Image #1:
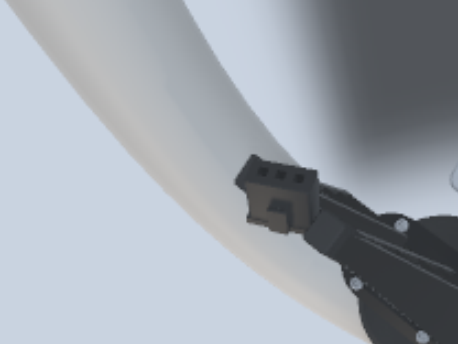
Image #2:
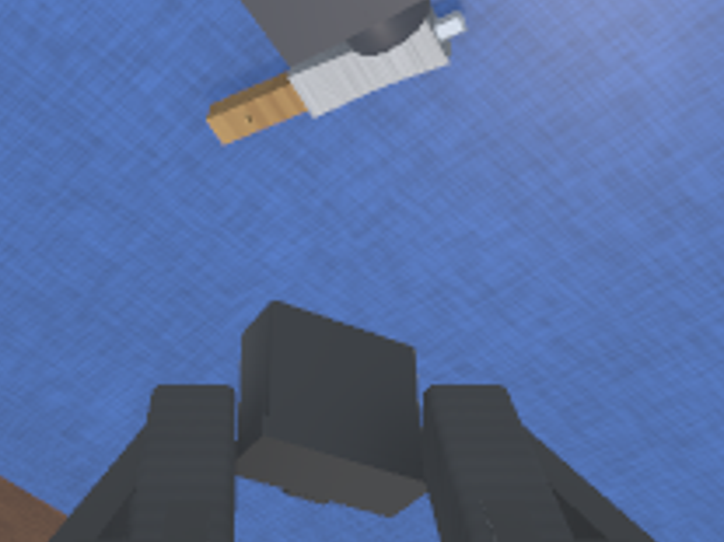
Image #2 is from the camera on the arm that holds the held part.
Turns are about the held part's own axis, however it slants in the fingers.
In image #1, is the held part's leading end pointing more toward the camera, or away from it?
toward
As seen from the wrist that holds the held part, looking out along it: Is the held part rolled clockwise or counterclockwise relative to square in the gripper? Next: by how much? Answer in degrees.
27° clockwise
